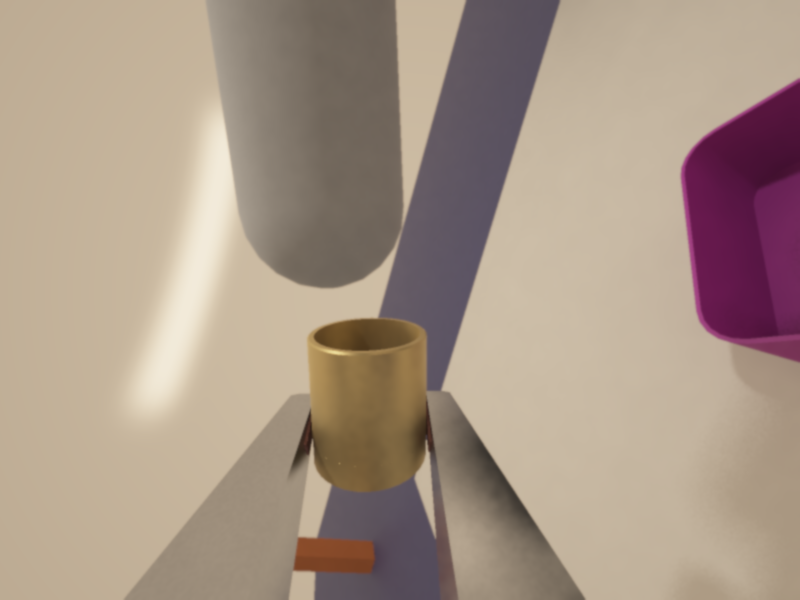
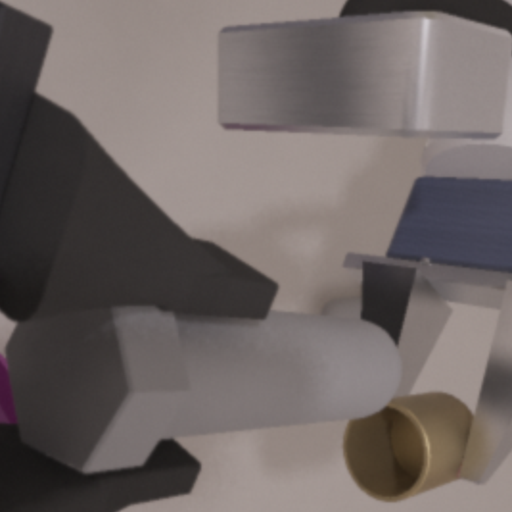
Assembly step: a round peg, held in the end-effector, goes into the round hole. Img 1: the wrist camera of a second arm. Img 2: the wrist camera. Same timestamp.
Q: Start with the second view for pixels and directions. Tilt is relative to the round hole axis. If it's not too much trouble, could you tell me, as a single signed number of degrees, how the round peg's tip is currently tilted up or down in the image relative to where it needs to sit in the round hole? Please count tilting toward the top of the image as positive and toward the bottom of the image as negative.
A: -2°

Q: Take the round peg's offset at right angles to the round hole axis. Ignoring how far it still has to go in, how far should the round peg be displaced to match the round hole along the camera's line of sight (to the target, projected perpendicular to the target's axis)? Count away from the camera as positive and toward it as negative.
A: +12.9 mm

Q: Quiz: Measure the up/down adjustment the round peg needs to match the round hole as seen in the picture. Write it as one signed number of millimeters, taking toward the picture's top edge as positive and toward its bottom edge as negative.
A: -22.1 mm

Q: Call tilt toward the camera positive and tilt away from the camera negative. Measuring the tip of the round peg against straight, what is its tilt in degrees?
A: -3°

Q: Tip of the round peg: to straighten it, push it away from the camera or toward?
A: Toward

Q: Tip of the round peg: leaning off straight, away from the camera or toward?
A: Away
